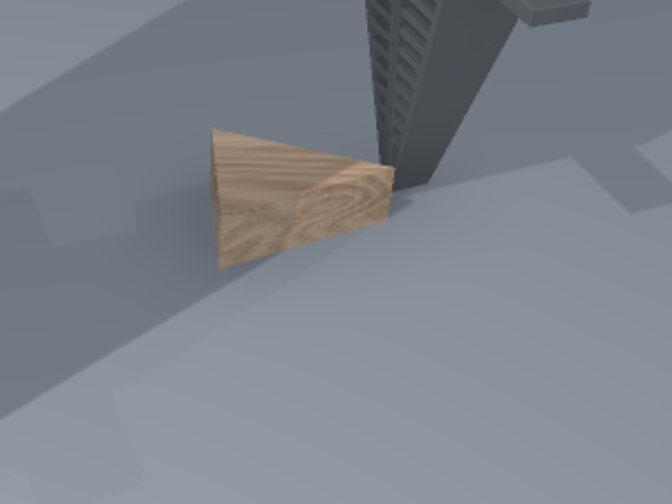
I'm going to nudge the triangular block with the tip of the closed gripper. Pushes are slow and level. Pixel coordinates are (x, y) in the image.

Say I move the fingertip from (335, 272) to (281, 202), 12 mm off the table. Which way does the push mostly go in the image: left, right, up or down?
up

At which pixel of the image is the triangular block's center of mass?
(274, 196)

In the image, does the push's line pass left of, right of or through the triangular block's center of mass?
Through it

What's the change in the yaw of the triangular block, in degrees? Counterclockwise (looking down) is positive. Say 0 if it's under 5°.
0
